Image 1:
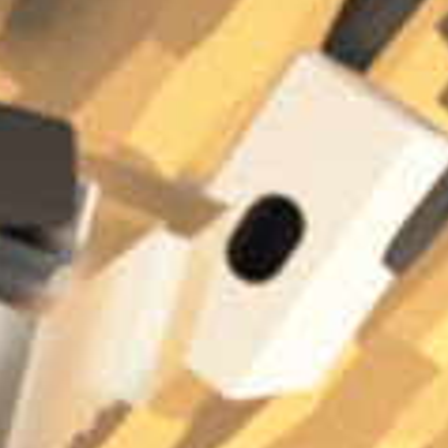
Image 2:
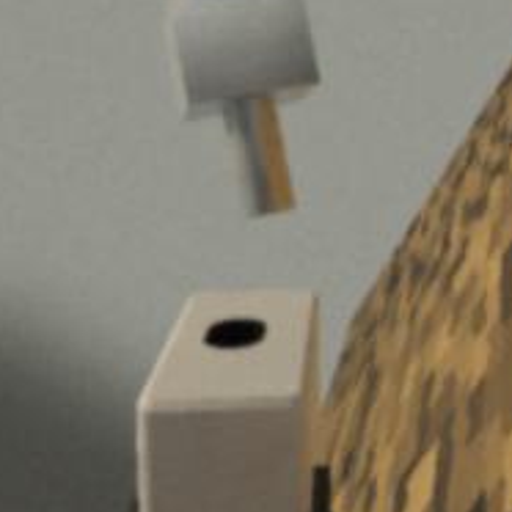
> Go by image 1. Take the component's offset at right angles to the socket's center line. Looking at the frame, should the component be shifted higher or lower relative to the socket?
Lower
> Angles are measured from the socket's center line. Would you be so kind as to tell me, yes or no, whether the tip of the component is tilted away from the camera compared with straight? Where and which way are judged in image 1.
Yes
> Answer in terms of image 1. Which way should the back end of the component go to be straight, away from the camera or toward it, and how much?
Away from the camera, 4 degrees.
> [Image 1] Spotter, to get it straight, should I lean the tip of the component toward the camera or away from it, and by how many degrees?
Toward the camera, 4°
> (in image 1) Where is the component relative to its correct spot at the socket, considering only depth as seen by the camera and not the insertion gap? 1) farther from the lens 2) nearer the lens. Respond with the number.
1
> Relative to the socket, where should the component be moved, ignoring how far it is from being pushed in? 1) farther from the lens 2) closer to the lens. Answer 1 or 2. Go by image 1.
2
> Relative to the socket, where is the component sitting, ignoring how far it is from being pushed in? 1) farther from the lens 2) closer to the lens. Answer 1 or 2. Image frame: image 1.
1
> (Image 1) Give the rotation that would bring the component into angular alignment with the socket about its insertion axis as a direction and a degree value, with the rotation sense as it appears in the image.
clockwise 14 deg
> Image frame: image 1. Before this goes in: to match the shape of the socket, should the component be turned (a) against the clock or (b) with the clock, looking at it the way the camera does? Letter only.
b
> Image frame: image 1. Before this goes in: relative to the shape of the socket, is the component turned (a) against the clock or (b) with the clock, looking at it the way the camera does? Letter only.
a
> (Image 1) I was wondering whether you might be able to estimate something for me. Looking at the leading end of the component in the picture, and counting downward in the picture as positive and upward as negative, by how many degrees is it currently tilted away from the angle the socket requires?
-17°
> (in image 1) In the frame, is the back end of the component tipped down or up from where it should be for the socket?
down
